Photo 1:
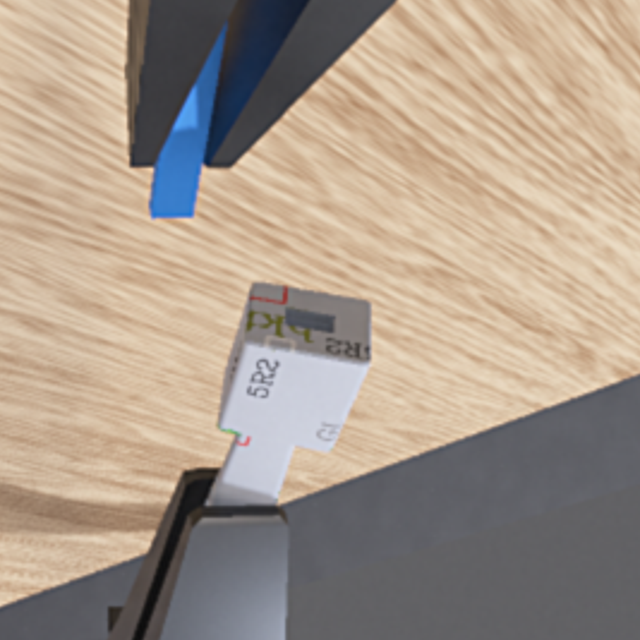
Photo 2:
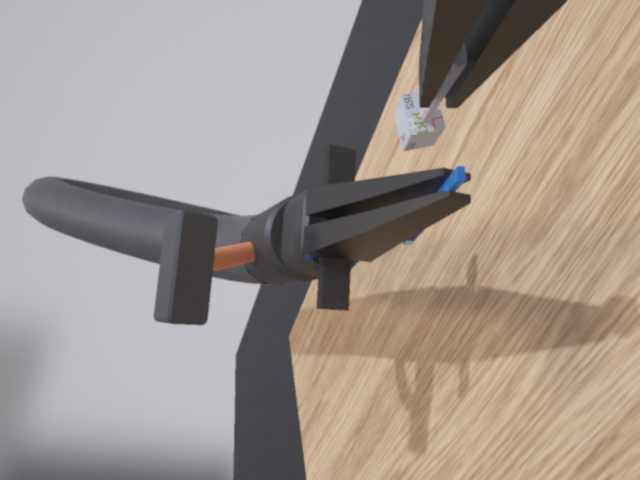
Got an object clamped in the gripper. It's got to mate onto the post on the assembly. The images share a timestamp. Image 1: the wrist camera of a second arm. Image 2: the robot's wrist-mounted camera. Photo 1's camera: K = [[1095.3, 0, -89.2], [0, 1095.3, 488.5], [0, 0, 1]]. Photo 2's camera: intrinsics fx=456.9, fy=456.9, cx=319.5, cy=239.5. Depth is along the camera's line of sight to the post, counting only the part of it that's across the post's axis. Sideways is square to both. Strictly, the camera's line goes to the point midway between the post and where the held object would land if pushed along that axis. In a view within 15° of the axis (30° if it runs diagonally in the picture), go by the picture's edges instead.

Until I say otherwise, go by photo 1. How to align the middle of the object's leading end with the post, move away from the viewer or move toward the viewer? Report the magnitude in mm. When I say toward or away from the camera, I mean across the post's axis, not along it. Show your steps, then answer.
Photo 1: leading end at x=309, y=320, post at x=170, y=211
Photo 2: leading end at x=414, y=130, post at x=461, y=173
Let g be the gap along the axis, d the offset away from photo 1's camera, and s the offset to the right in photo 1
s ≈ 18.3 mm
In photo 1 it looks 10.4 mm out along the axis: 0.81 g - 0.59 d + 0.05 s = 10.4
In photo 2 it looks 1.9 mm out along the axis: 0.44 g + 0.73 d + 0.52 s = 1.9
Solving: g = 2.9 mm, d = -12.2 mm
So: Away, 12.2 mm

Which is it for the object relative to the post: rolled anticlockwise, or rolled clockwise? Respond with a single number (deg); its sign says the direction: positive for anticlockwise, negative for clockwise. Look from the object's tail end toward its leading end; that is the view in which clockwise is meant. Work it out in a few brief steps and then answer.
Across its leading end, its midline runs from x=248, y=309 to x=372, y=331
Matched to the post, that would run from x=249, y=318 to x=370, y=321
So it's rolled about 14° anticlockwise
So: 14

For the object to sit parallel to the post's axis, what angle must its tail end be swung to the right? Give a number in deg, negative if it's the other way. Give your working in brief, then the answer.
Leading end at x=309, y=320
30 mm back along its center line: x=247, y=487
If it were straight, that would be at x=259, y=487
The difference has a component of 12.3 px to the left
At about 7.71 px/mm, that's 12.3 / 7.71 = 1.6 mm
Its tail end leans asin(1.6 / 30) = 3° that way, so its leading end points to the right
So: 3

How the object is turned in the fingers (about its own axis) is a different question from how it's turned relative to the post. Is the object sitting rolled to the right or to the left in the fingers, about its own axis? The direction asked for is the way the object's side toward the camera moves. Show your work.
Across its leading end, its midline runs from x=248, y=309 to x=372, y=331
Square in the fingers, that would run from x=249, y=318 to x=370, y=321
So it's rolled about 14° to the left
So: Left
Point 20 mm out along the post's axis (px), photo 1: x=152, y=333
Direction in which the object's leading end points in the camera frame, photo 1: [0.00, -0.63, -0.77]
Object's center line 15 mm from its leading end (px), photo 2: x=423, y=111
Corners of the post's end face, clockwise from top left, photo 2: x=457, y=166, x=465, y=166, x=465, y=180, x=457, y=180
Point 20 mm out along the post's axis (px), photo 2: x=480, y=149
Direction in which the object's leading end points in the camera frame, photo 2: [0.01, 0.16, 0.99]
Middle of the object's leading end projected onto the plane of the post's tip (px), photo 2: x=412, y=134
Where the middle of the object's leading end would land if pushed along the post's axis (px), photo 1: x=315, y=299
